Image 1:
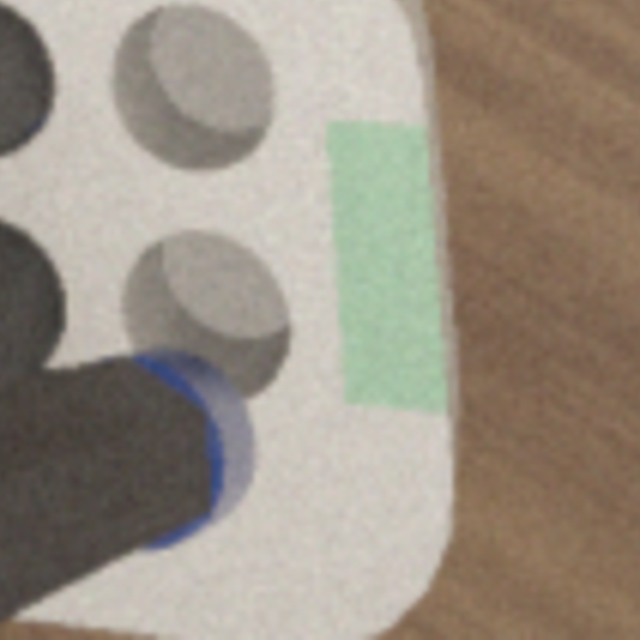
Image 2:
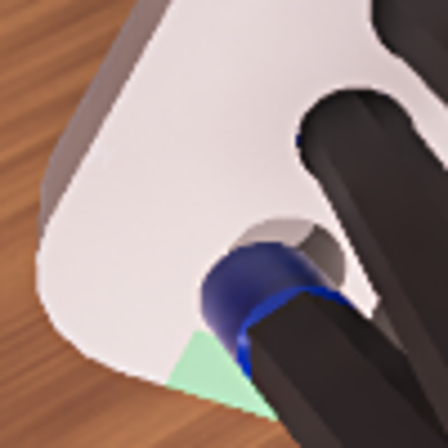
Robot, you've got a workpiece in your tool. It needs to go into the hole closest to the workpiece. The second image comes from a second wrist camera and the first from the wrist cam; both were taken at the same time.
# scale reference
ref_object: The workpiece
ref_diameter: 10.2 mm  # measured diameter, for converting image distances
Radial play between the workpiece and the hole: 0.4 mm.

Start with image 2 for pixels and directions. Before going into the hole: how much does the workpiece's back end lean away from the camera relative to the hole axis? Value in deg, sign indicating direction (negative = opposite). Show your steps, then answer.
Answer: Leading end at (258, 291)
30 mm back along its center line: (369, 418)
If it were straight, that would be at (298, 417)
The difference has a component of 25.2 px farther from the camera
At about 12.03 px/mm, that's 25.2 / 12.03 = 2.1 mm
Its back end leans asin(2.1 / 30) = 4° that way, so its leading end points closer to the camera
Answer: 4
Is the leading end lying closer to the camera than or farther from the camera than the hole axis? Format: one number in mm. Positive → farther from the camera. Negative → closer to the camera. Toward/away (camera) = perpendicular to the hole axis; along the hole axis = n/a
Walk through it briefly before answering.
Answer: Image 2: leading end at (258, 291), hole at (286, 269)
Image 1: leading end at (174, 437), hole at (205, 317)
Let g be the gap along the axis, d the offset away from image 2's camera, and s the offset to the right in image 2
s ≈ -2.8 mm
In image 2 it looks 1.1 mm out along the axis: 0.32 g + 0.95 d + 0.02 s = 1.1
In image 1 it looks 7.1 mm out along the axis: 0.22 g - 0.93 d - 0.29 s = 7.1
Solving: g = 13.9 mm, d = -3.5 mm
Answer: -3.5
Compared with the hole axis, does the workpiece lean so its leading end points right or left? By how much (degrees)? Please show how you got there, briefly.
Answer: Leading end at (258, 291)
30 mm back along its center line: (369, 418)
If it were straight, that would be at (298, 417)
The difference has a component of 66.6 px right
At about 14.74 px/mm, that's 66.6 / 14.74 = 4.5 mm
Its back end leans asin(4.5 / 30) = 9° that way, so its leading end points left
Answer: Left, 9°
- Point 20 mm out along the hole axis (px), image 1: (170, 383)
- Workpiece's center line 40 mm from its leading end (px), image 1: (29, 488)
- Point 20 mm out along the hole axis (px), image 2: (311, 337)
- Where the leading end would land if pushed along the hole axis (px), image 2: (244, 246)
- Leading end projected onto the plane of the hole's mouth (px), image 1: (199, 387)
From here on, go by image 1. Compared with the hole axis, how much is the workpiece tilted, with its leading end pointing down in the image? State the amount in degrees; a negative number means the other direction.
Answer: 9
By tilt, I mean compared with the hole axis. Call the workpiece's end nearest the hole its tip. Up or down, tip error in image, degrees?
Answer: Down 9°
